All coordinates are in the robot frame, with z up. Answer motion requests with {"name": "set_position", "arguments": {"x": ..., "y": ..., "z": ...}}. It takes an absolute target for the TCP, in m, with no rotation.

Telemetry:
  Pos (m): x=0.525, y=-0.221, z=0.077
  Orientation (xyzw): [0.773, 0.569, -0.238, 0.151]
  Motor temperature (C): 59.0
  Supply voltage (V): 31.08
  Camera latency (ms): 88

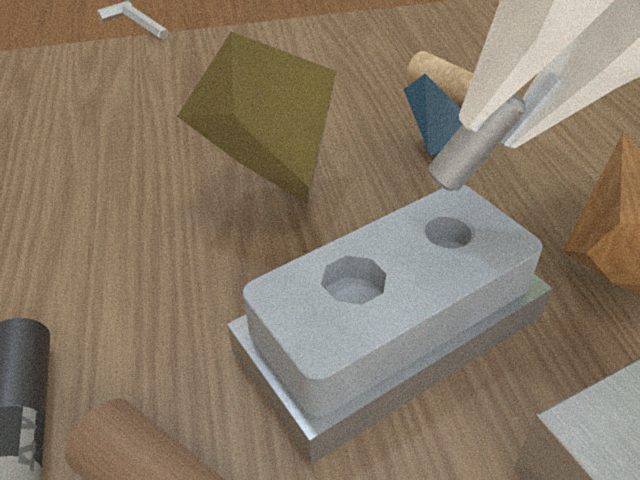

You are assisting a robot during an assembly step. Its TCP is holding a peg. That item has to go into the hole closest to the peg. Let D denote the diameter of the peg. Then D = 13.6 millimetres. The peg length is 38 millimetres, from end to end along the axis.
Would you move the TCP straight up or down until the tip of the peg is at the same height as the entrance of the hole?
{"name": "set_position", "arguments": {"x": 0.525, "y": -0.221, "z": 0.057}}
